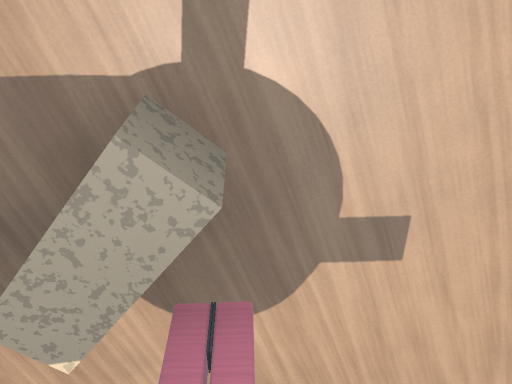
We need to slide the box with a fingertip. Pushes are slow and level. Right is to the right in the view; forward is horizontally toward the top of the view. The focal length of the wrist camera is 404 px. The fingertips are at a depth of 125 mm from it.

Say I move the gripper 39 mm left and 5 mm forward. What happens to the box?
It slides, and turns clockwise by about 25° (seen from above).
